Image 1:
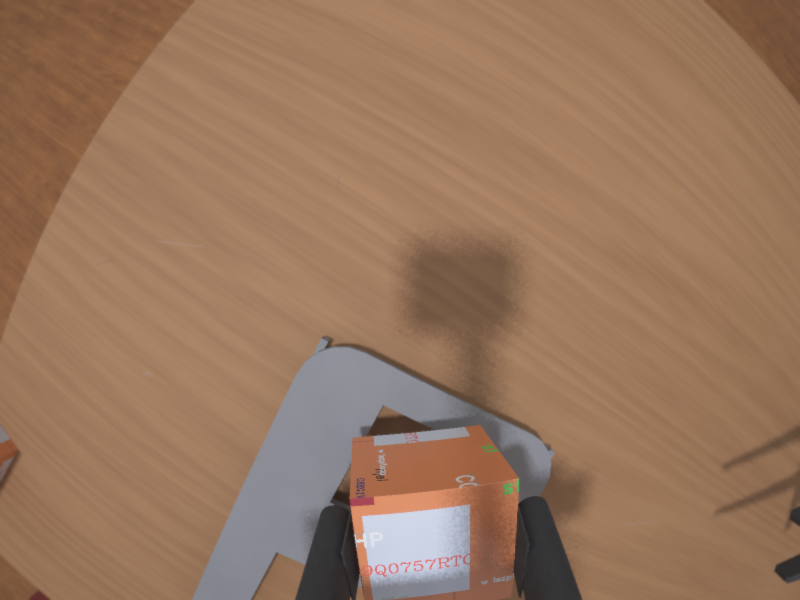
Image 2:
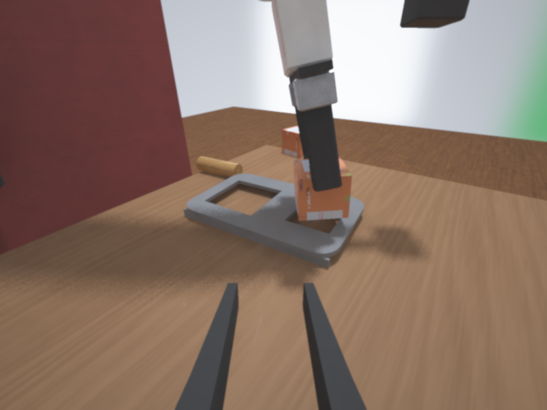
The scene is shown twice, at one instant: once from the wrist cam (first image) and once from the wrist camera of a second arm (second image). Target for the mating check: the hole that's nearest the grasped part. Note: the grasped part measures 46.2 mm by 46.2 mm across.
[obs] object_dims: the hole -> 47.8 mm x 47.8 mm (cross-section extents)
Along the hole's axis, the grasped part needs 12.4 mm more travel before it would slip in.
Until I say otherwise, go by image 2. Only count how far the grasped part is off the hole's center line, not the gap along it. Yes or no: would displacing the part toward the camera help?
No
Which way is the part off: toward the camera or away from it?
Toward the camera, 2.9 mm.
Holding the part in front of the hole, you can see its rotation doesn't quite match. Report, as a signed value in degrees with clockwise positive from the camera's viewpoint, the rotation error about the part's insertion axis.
-32 degrees
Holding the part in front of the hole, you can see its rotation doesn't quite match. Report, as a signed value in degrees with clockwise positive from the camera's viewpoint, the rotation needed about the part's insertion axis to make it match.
+32 degrees
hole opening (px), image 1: (408, 480)
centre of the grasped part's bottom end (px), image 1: (420, 487)
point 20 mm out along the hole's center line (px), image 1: (413, 503)
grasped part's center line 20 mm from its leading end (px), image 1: (427, 515)
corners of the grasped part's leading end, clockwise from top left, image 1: (352, 437), (480, 424), (480, 527), (364, 541)
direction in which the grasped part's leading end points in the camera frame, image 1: [-0.08, -0.08, 0.99]
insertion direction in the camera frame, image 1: [-0.07, -0.03, 1.00]
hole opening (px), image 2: (315, 215)
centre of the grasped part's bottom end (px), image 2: (319, 206)
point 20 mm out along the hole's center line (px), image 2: (317, 198)
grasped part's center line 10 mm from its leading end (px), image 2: (319, 198)
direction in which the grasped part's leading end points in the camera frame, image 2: [0.07, 0.86, 0.50]
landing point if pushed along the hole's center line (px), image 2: (318, 217)
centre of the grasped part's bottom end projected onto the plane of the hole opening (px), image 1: (416, 474)
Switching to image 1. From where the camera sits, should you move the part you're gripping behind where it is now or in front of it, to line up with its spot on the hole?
Behind
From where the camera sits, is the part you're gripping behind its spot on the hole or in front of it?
In front
